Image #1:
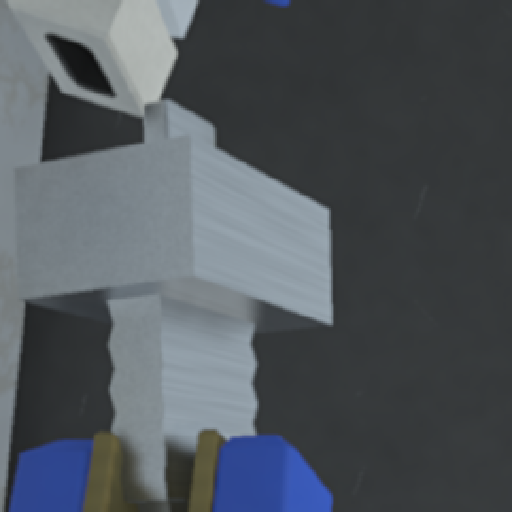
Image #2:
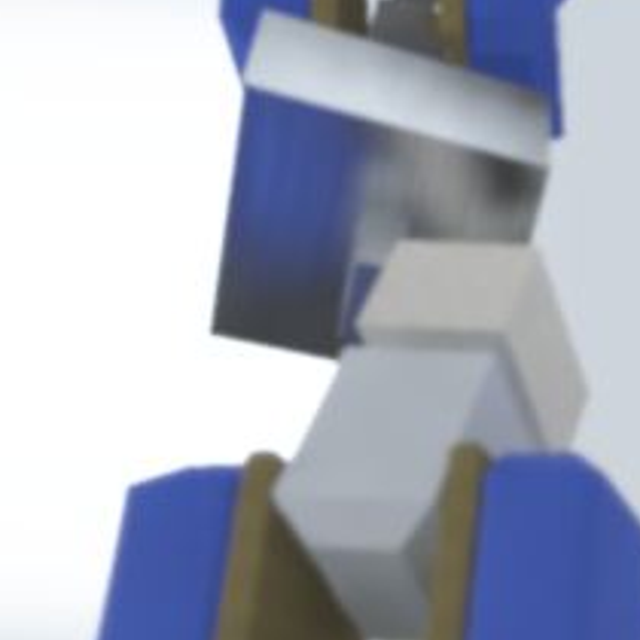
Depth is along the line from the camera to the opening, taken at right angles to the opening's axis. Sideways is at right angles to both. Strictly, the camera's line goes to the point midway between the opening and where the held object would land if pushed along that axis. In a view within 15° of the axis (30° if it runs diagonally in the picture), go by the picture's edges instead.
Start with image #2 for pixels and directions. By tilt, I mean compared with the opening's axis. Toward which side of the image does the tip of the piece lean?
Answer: Right
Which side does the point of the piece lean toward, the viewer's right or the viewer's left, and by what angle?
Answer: The viewer's right, 9°
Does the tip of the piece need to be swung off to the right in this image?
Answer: No.
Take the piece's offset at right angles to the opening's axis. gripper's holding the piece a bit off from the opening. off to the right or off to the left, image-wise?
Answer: to the left
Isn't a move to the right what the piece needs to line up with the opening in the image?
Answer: Yes
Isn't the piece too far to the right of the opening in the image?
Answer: No
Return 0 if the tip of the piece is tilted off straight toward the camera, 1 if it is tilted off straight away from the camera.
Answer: 0
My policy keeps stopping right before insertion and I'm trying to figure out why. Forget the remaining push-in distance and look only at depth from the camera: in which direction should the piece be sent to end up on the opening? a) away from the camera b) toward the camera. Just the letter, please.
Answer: b
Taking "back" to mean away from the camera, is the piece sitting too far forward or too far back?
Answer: too far back
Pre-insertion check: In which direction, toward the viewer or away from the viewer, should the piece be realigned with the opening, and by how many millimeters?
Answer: Toward the viewer, 6.0 mm
